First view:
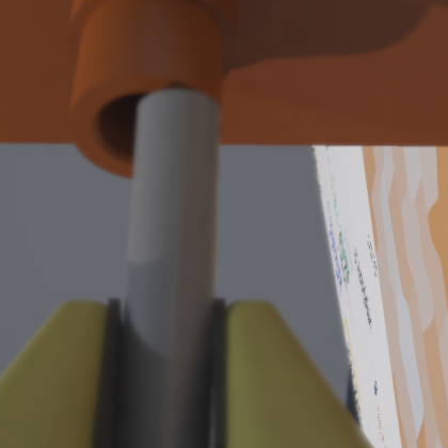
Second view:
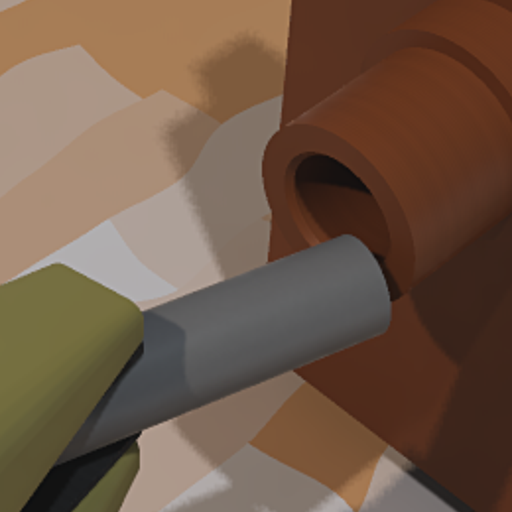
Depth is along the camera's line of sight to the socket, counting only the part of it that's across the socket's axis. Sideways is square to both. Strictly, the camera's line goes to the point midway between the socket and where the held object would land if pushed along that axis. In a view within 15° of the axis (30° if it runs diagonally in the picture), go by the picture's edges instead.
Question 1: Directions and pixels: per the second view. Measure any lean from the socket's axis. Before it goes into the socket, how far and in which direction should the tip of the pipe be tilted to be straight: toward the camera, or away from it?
7° away from the camera
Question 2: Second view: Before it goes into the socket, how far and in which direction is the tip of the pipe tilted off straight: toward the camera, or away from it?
7° toward the camera
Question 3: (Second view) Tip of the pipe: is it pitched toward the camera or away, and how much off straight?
Toward, 7°
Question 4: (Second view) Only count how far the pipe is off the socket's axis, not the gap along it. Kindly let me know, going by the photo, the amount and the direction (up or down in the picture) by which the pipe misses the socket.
Down, 6.9 mm
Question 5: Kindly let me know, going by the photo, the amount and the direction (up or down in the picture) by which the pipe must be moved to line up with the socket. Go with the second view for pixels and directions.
Up, 6.9 mm
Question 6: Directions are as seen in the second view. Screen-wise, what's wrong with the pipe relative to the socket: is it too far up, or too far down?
It's too far down on the screen.
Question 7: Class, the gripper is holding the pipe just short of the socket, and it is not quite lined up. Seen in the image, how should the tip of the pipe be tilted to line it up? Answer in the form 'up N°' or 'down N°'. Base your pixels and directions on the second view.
up 14°
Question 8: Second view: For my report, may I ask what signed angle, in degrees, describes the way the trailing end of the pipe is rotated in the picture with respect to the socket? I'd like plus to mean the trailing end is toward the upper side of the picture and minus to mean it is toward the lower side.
+14°
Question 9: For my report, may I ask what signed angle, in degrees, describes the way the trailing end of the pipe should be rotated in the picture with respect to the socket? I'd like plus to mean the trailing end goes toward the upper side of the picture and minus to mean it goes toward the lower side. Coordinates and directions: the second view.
-14°
